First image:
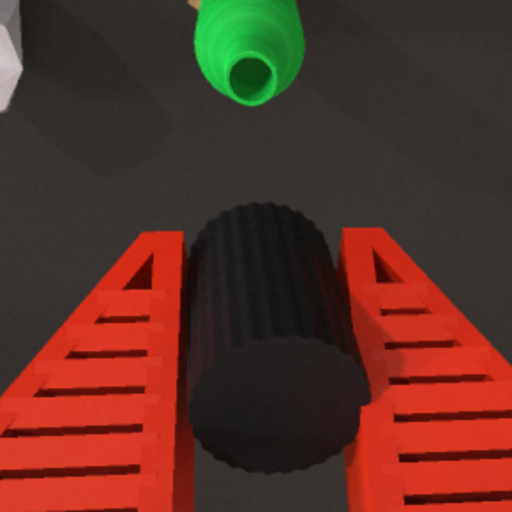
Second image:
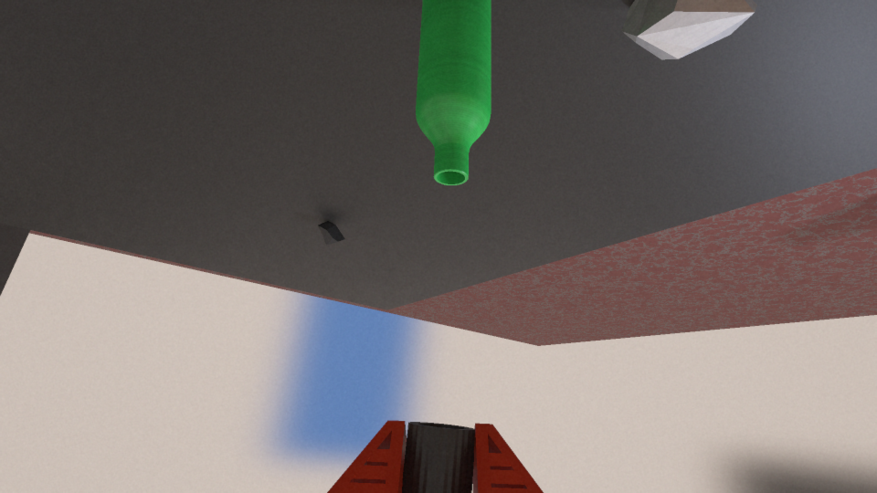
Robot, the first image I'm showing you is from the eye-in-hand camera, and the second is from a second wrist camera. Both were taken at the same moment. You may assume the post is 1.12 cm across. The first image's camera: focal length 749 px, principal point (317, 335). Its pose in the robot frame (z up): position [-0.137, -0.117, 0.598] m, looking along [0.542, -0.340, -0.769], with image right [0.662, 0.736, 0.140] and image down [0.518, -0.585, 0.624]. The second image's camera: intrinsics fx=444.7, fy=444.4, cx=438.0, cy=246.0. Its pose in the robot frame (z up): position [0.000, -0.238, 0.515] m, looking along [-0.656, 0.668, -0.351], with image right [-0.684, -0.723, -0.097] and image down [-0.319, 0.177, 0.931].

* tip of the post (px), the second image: (450, 178)
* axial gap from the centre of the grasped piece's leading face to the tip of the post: 74.4 mm

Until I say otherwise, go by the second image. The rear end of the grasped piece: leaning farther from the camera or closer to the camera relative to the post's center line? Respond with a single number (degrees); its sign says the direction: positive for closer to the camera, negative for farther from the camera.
-0.1
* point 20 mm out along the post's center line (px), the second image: (449, 236)
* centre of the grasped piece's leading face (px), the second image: (442, 425)

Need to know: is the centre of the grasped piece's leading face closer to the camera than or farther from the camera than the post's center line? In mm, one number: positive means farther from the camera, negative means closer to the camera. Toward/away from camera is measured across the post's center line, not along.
0.0
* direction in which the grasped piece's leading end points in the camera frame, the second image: [0.09, -0.95, 0.31]
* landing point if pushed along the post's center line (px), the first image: (252, 79)
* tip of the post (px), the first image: (251, 79)
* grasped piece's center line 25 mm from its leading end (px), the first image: (278, 394)
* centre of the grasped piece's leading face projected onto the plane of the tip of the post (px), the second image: (450, 178)
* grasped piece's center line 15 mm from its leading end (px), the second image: (436, 487)
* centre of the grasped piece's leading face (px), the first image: (259, 266)

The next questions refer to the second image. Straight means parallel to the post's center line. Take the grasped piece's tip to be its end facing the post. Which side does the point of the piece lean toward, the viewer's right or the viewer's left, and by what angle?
The viewer's right, 3.2°

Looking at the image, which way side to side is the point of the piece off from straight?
Right
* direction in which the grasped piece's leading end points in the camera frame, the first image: [-0.14, -0.59, 0.80]
